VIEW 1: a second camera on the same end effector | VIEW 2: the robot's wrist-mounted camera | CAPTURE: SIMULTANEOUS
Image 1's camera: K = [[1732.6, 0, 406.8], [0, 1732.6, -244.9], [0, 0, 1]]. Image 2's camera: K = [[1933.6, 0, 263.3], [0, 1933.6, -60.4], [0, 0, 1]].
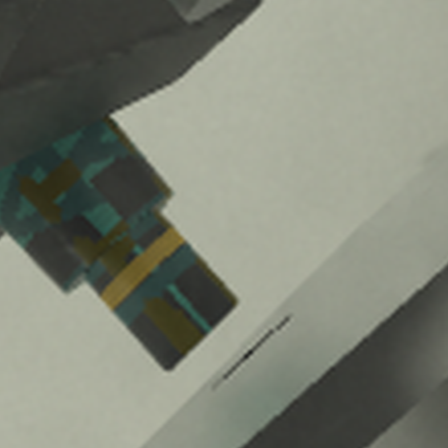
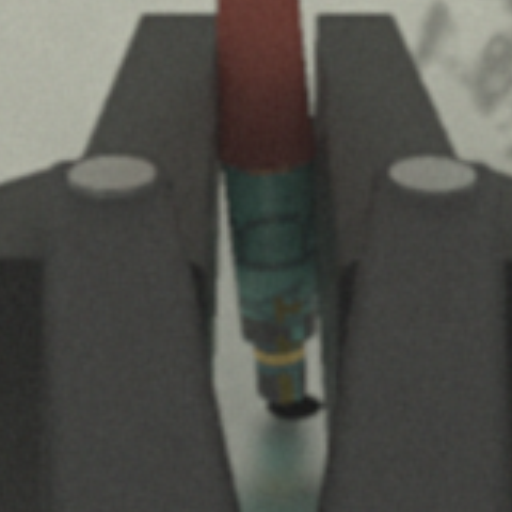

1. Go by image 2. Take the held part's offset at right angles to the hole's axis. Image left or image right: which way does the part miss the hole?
Image left
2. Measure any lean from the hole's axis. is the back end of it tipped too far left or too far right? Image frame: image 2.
left
